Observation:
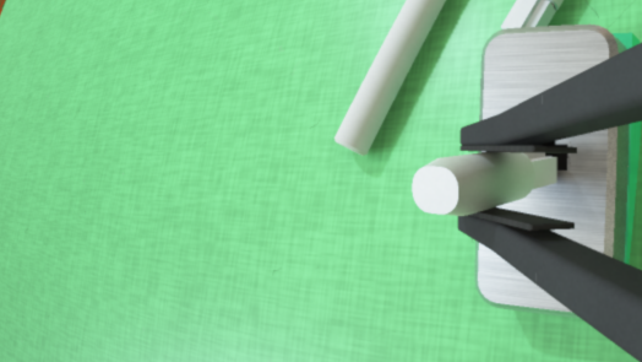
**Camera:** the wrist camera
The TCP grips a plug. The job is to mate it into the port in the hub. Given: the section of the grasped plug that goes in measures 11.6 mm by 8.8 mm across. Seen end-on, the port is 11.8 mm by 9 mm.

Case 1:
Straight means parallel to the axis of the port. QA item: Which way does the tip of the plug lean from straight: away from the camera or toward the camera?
The tip leans 6° toward the camera.
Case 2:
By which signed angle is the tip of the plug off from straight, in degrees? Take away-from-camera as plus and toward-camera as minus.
-6°
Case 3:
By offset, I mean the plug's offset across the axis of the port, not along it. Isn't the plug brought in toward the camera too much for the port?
No
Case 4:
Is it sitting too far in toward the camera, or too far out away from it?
Too far out away from it
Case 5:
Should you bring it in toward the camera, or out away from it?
In toward the camera
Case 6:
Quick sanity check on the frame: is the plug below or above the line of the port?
Below
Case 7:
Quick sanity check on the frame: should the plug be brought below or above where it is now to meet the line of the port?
Above
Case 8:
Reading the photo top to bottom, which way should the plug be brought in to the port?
Toward the top
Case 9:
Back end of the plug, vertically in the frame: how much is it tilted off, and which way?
5°, down
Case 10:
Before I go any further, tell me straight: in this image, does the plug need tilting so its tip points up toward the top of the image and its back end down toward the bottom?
No
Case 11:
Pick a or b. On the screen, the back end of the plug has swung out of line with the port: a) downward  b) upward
a
